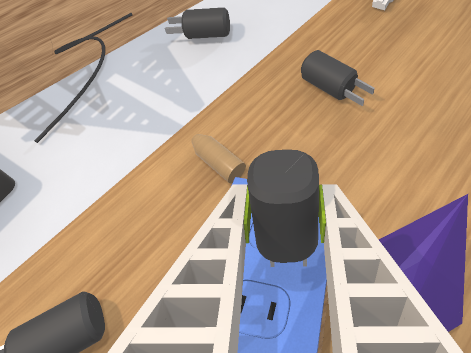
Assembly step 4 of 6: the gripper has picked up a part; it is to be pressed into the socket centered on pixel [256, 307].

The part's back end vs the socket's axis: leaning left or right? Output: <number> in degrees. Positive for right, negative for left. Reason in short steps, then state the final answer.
Leading end at (288, 259)
50 mm back along its center line: (283, 174)
If it were straight, that would be at (290, 167)
The difference has a component of 8.1 px left
At about 3.05 px/mm, that's 8.1 / 3.05 = 2.7 mm
Its back end leans asin(2.7 / 50) = 3° that way, so its leading end points right
Final answer: -3
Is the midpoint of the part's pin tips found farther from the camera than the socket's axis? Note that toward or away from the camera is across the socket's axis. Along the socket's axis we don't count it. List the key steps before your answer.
Leading end at (288, 259), socket at (256, 307)
Gap along the axis ≈ 17.9 mm
Pushed straight in, it lands at (288, 285)
Its miss has a component of 20.5 px farther from the camera
Scale that way ≈ 2.4 px/mm
Offset = 20.5 / 2.4 = 8.5 mm
Final answer: Yes
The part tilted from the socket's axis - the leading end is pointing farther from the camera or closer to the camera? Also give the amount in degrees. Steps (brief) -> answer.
Leading end at (288, 259)
50 mm back along its center line: (283, 174)
If it were straight, that would be at (290, 167)
The difference has a component of 7.1 px closer to the camera
At about 2.19 px/mm, that's 7.1 / 2.19 = 3.2 mm
Its back end leans asin(3.2 / 50) = 4° that way, so its leading end points farther from the camera
Final answer: Farther, 4 deg
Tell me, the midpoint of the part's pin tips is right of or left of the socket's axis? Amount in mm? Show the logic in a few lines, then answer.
Leading end at (288, 259), socket at (256, 307)
Gap along the axis ≈ 17.9 mm
Pushed straight in, it lands at (288, 285)
Its miss has a component of 32.0 px right
Scale that way ≈ 2.42 px/mm
Offset = 32.0 / 2.42 = 13.2 mm
Final answer: Right, 13.2 mm
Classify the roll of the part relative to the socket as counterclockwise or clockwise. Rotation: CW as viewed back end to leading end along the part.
Counterclockwise
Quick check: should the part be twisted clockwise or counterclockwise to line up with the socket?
clockwise
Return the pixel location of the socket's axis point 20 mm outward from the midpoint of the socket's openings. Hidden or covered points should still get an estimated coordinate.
(254, 278)
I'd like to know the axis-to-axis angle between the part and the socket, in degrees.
5 deg
